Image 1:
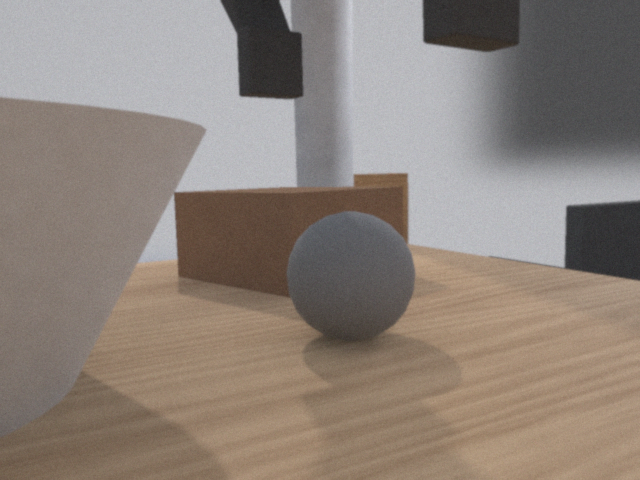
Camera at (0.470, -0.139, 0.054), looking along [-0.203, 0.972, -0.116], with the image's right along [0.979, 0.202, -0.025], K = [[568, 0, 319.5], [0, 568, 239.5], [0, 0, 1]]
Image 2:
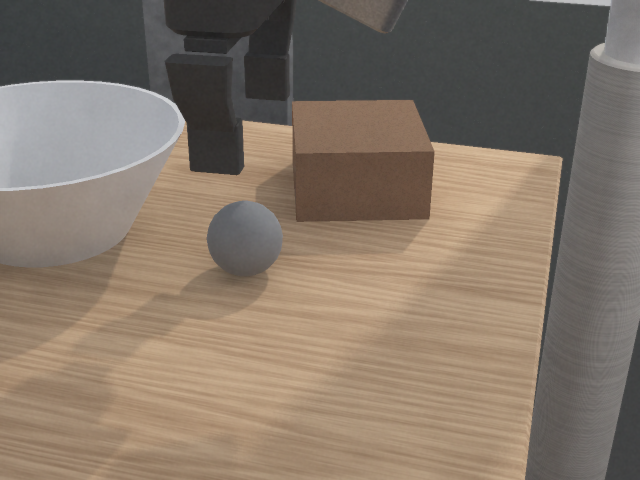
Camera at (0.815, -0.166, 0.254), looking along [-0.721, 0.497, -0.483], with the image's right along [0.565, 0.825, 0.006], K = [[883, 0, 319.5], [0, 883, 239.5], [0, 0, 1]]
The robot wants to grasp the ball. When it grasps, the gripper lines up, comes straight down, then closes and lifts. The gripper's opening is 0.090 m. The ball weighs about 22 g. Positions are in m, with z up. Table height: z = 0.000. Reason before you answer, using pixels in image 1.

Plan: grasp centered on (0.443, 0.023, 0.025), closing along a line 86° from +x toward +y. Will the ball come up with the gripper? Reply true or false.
Open fingertips: (296, 307) and (371, 251)
Their height above the table: 0.025 m
Way in: clear.
The fingers overlap it by 0.016 m from their tips.
Width at the pads: 0.039 m
Once gripped, the pads press on it about 10° from head-on.
Weight: about 22 g
Center of mass: (350, 275), 0.002 m horizontally from the middle of where it's gripped
The pads can hold that.
Answer: true
